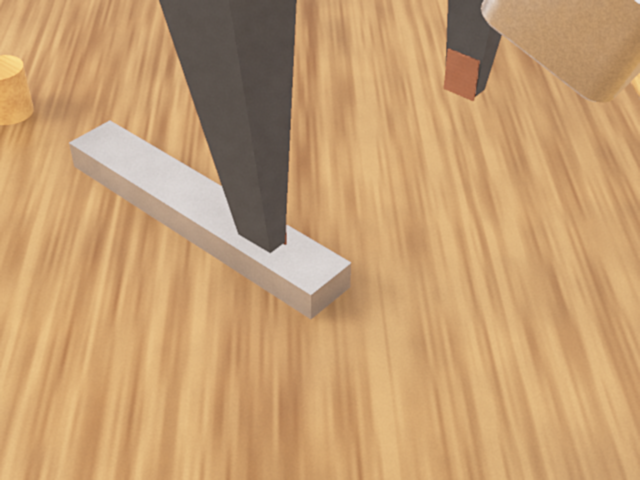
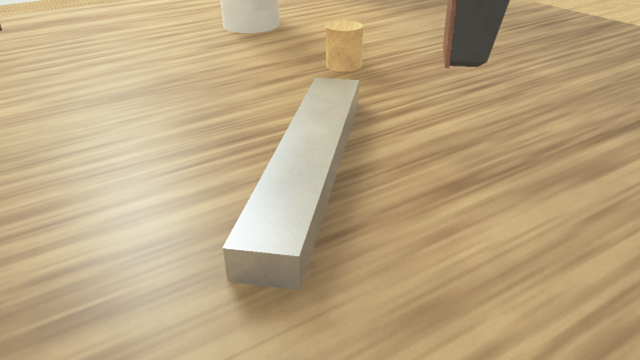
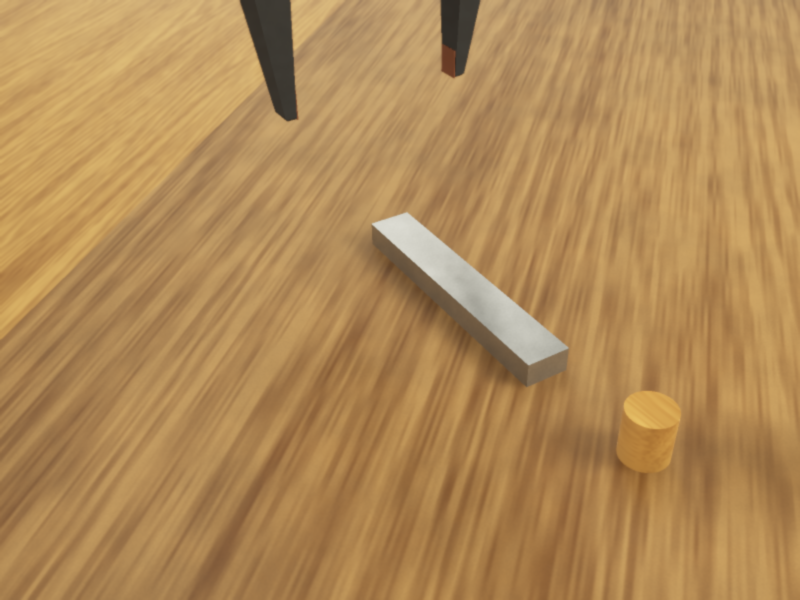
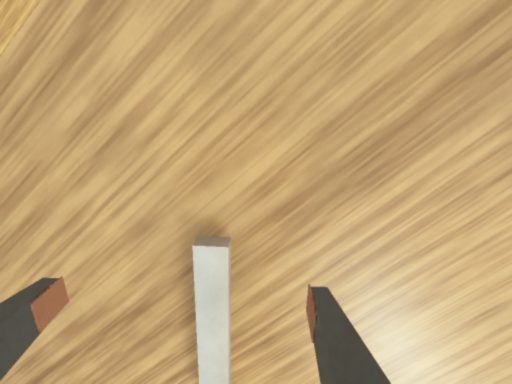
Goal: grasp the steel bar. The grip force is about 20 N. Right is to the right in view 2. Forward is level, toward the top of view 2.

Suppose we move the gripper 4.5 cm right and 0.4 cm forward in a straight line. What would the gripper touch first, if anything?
Nothing
